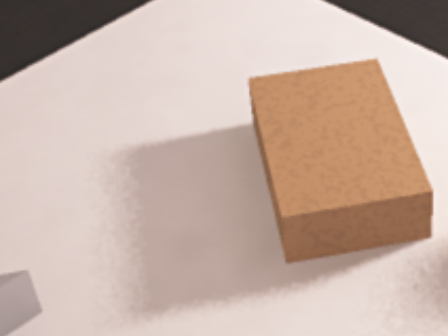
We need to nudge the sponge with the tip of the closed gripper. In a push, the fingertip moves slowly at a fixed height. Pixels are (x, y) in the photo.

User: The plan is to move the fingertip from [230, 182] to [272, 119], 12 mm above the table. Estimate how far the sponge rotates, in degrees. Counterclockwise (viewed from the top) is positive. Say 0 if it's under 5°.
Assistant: -11
